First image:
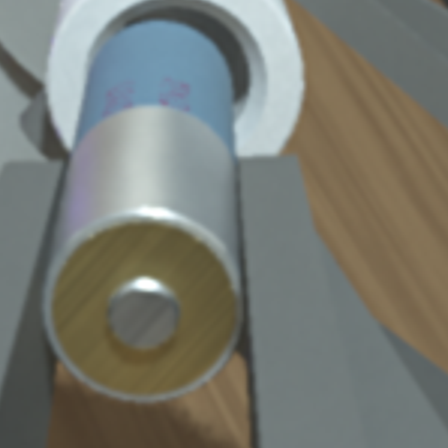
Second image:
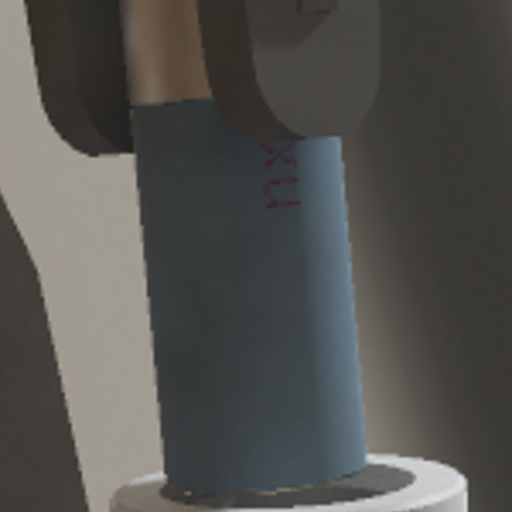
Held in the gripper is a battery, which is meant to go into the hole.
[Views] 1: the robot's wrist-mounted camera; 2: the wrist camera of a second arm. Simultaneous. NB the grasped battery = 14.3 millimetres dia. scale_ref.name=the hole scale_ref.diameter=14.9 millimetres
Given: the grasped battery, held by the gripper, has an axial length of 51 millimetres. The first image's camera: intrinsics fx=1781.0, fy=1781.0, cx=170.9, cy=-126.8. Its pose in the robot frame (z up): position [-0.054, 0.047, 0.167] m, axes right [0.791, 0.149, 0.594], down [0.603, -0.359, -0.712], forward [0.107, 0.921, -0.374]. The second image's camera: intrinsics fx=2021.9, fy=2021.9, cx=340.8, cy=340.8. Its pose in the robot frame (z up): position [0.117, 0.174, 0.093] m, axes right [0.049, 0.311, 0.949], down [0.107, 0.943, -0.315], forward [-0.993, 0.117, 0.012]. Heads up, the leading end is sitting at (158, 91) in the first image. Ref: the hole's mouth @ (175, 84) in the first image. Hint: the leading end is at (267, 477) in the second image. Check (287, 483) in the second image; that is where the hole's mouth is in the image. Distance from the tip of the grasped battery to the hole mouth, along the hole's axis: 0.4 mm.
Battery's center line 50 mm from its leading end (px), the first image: (143, 309)
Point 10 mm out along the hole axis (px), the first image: (176, 114)
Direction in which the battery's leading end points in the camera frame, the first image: [0.01, -0.18, 0.98]
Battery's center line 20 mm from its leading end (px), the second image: (241, 193)
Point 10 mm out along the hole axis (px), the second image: (280, 341)
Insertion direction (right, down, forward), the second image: [0.05, 0.99, 0.11]
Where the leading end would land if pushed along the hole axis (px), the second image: (267, 482)
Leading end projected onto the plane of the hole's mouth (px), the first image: (158, 90)

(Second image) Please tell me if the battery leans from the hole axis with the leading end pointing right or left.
Right

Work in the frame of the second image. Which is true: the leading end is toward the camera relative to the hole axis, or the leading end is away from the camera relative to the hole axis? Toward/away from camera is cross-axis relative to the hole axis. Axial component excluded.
Away

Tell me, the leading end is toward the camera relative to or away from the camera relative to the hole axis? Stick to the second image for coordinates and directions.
Away

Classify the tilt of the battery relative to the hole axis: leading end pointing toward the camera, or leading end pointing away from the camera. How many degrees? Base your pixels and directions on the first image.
Toward, 1°
